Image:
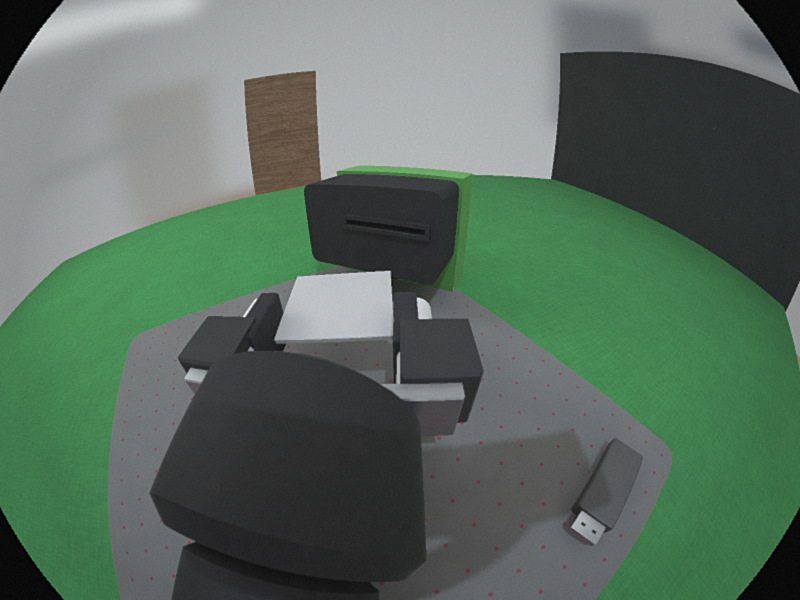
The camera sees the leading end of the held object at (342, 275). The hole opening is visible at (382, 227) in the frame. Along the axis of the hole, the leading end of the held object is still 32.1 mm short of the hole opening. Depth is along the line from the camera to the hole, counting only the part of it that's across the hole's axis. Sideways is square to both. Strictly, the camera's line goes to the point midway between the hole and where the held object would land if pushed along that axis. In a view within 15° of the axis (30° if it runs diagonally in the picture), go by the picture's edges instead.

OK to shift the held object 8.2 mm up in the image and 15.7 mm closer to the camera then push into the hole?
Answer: Not yet. Swing the held object's tail end 21° up in the image and 19° farther from the camera, pivoting on its leading end. Then make that move, and slide it straight in.
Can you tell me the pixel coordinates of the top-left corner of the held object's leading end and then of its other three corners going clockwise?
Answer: (297, 276), (390, 270), (390, 274), (298, 279)
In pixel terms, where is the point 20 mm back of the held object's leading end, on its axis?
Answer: (338, 299)
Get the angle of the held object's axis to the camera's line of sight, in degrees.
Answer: 35
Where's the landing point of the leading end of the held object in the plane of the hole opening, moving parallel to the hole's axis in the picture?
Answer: (373, 251)
